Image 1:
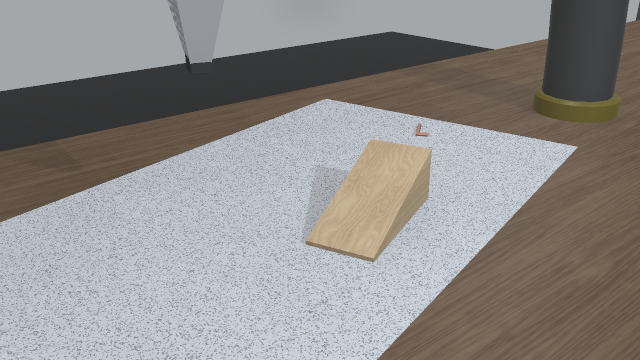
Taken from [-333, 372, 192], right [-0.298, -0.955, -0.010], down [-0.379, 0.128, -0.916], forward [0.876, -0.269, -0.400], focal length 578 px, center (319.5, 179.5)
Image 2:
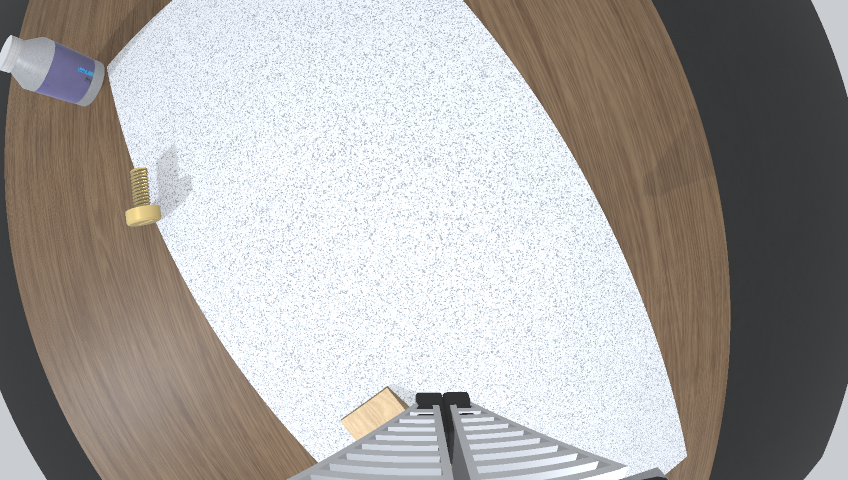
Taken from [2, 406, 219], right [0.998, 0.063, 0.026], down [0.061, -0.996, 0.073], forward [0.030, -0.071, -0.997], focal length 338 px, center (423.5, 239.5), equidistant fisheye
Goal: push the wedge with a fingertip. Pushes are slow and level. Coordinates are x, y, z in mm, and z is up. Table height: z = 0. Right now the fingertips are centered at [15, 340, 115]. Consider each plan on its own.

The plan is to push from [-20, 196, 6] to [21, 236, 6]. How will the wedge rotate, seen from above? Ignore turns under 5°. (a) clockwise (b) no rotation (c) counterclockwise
a

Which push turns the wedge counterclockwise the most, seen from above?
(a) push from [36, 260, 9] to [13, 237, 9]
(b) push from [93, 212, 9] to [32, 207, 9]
(a)

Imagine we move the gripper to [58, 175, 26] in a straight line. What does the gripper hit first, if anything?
The wedge

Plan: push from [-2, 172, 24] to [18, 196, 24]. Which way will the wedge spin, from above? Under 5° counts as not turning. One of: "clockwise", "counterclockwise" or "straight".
counterclockwise

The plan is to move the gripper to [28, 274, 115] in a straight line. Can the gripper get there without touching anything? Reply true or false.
true
